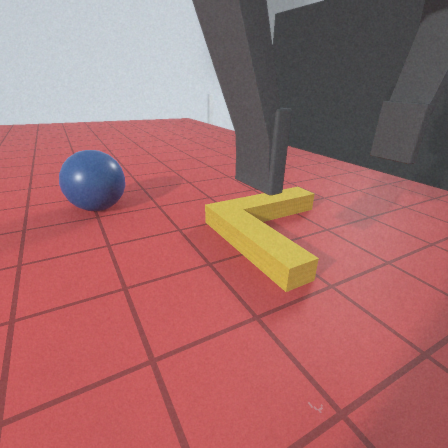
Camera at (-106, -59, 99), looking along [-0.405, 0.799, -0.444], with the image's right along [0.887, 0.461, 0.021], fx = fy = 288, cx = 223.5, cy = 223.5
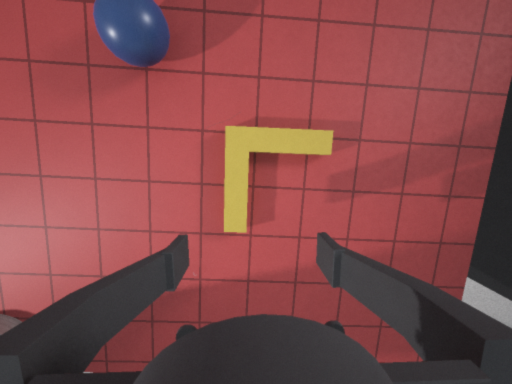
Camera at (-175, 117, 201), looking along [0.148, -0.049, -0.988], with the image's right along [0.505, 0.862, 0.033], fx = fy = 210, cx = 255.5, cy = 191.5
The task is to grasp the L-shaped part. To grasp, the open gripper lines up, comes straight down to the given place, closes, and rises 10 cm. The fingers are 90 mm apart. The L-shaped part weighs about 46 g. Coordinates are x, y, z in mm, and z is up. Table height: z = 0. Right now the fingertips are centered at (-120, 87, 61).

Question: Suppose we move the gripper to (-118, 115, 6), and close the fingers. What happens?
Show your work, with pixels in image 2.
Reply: Open fingertips: (231, 212) and (324, 211)
Their height above the table: 6 mm
Way in: a finger hits the L-shaped part at (229, 203).
Answer: A finger hits the L-shaped part on the way in.

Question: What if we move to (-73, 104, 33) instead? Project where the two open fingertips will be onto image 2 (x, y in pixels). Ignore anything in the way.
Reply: (244, 271) and (347, 269)

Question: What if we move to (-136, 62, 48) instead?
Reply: (154, 241) and (273, 239)

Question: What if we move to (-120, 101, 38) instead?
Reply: (211, 229) and (321, 228)

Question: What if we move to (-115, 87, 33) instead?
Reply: (201, 240) and (308, 238)
